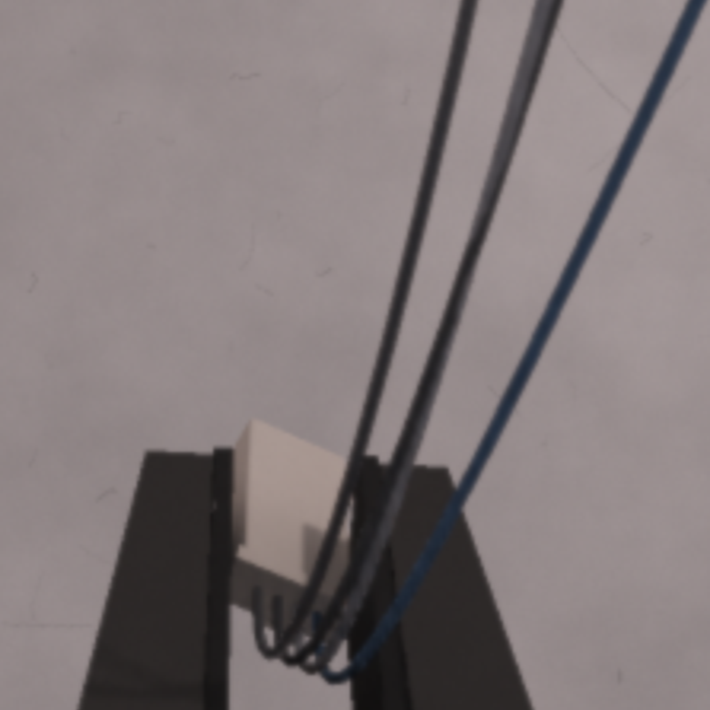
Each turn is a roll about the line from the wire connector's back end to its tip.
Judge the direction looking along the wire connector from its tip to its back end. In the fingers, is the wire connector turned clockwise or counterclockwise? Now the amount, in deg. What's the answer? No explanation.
23.0° counterclockwise
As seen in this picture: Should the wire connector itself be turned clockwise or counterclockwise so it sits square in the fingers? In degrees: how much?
23.0° counterclockwise
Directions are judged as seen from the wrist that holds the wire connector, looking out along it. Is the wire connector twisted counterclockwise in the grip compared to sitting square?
No
